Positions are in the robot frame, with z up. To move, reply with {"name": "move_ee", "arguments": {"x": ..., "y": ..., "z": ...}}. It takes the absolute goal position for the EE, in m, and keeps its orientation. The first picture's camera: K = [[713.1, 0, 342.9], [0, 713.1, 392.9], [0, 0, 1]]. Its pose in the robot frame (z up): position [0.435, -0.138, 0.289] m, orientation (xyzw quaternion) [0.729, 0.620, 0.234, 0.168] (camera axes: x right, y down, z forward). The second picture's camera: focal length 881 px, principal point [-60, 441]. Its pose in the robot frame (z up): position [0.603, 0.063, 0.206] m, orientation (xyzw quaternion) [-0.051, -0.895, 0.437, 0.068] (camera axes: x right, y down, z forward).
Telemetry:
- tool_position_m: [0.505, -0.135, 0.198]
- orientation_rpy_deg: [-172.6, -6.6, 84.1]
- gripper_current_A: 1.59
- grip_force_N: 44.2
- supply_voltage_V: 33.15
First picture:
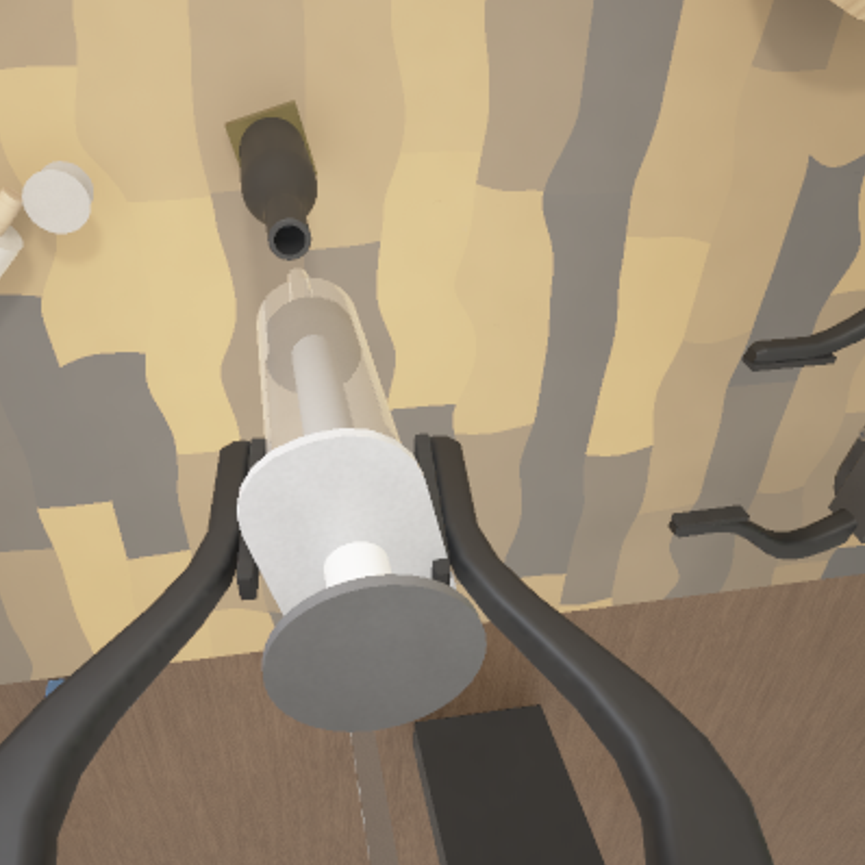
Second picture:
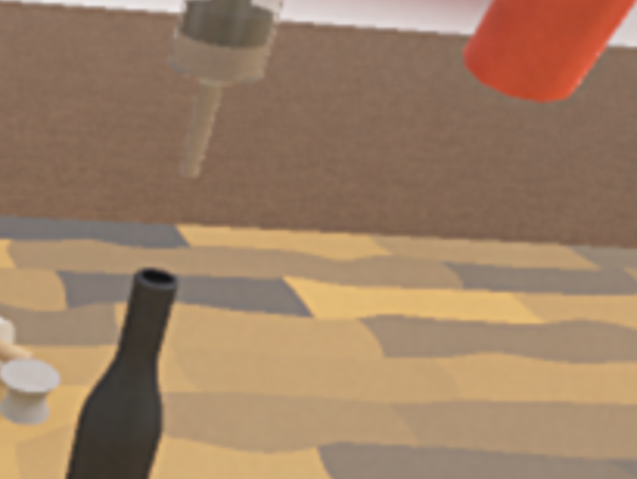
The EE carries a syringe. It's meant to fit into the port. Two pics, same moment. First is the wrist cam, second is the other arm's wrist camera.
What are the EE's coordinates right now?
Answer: [0.505, -0.135, 0.198]
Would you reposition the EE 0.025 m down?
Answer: {"name": "move_ee", "arguments": {"x": 0.505, "y": -0.135, "z": 0.173}}
